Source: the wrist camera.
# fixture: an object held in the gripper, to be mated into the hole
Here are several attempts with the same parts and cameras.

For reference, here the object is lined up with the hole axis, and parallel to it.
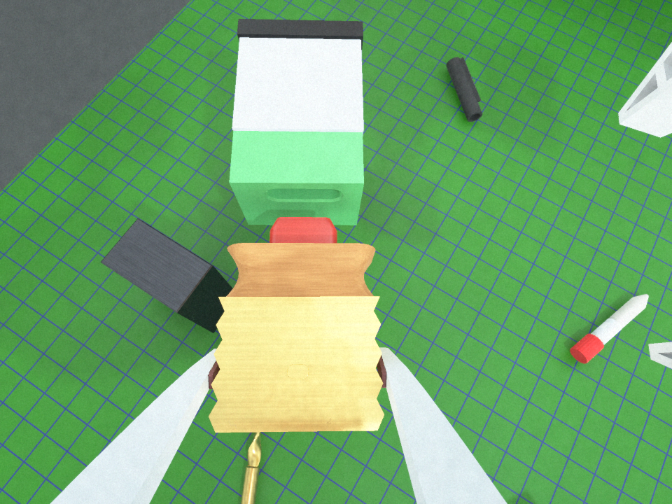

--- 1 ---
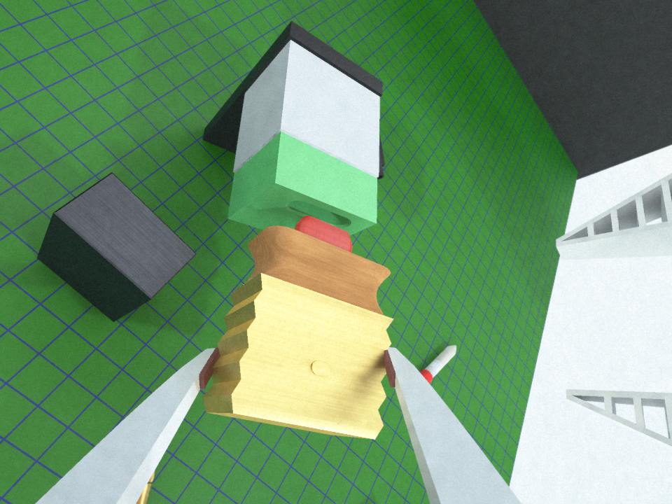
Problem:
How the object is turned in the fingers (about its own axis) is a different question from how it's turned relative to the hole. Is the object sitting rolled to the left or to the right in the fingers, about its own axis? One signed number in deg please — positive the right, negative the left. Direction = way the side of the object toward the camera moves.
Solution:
31
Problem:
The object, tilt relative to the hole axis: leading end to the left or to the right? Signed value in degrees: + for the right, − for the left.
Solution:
6
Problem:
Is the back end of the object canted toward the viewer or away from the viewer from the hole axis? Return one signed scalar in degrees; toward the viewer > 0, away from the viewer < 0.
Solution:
4
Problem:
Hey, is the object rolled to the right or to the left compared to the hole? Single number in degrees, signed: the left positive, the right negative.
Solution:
7
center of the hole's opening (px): (319, 215)
